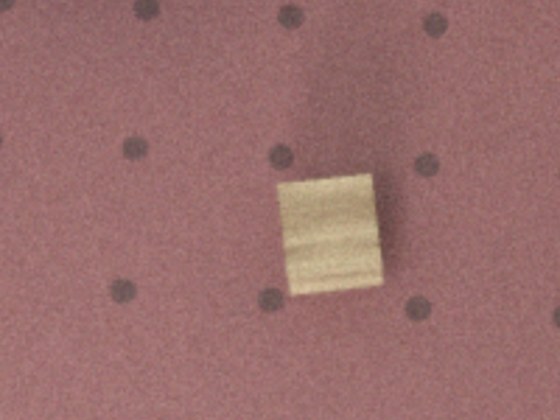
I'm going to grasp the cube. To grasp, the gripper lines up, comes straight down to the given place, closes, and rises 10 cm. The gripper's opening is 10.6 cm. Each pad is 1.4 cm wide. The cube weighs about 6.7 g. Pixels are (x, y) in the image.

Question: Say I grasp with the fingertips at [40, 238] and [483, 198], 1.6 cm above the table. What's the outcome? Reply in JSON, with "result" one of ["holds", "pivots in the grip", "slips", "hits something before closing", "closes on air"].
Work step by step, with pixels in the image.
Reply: Way in: clear.
The fingers overlap it by 0.6 cm from their tips.
Width at the pads: 2.1 cm
Once gripped, the pads press on it head-on.
Weight: about 6.7 g
Center of mass: [330, 235], 0.6 cm horizontally from the middle of where it's gripped
The pads can hold that.
Answer: {"result": "holds"}
